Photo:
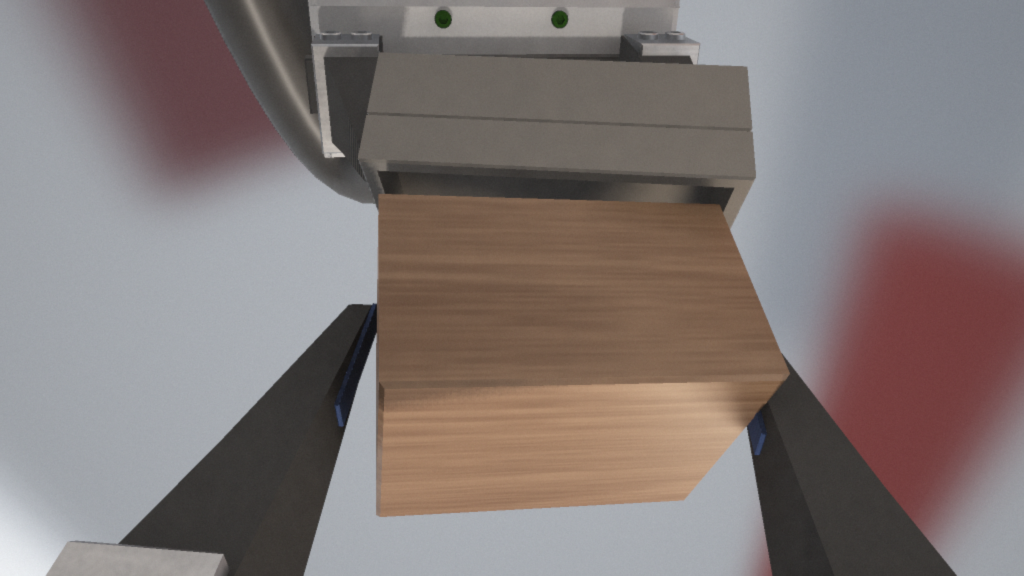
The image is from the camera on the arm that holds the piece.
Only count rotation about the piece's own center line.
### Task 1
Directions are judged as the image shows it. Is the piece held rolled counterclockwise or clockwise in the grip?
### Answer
Clockwise

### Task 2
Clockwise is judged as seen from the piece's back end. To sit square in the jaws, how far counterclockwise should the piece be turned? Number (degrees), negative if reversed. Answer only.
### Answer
9.5

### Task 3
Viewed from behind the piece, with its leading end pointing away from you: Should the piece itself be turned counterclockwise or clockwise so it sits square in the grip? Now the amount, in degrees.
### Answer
Counterclockwise, 9.5°
